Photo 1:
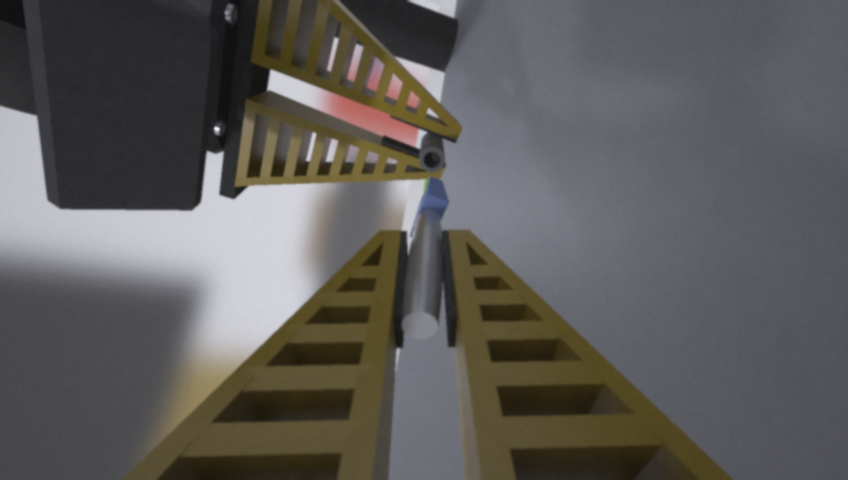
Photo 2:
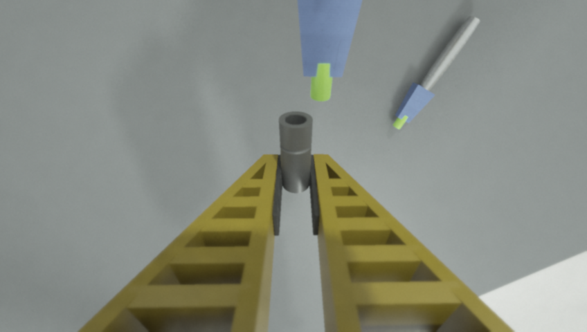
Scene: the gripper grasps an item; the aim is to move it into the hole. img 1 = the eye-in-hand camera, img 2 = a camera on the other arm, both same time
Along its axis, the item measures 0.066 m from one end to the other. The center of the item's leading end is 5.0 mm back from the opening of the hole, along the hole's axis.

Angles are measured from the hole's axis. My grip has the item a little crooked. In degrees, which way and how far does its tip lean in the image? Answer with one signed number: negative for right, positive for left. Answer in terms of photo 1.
-2°
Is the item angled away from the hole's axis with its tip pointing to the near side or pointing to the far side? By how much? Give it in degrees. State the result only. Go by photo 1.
0°
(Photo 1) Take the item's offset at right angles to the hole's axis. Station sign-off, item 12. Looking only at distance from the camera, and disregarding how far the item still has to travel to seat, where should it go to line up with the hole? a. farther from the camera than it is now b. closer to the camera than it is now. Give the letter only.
b
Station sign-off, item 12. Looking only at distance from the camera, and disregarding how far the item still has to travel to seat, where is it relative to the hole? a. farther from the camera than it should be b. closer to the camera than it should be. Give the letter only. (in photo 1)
a
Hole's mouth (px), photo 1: (432, 160)
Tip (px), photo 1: (431, 184)
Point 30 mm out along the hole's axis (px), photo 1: (432, 193)
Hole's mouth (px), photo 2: (295, 119)
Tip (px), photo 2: (320, 97)
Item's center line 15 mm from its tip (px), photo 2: (325, 30)
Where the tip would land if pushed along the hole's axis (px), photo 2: (319, 114)
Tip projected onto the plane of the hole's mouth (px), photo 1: (431, 178)
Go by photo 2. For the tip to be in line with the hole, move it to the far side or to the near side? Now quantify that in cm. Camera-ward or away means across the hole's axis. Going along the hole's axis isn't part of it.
Near side, 0.3 cm
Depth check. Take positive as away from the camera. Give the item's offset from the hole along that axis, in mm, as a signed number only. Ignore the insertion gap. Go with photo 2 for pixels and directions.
+3
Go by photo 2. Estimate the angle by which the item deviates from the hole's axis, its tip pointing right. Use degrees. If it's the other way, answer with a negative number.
-1
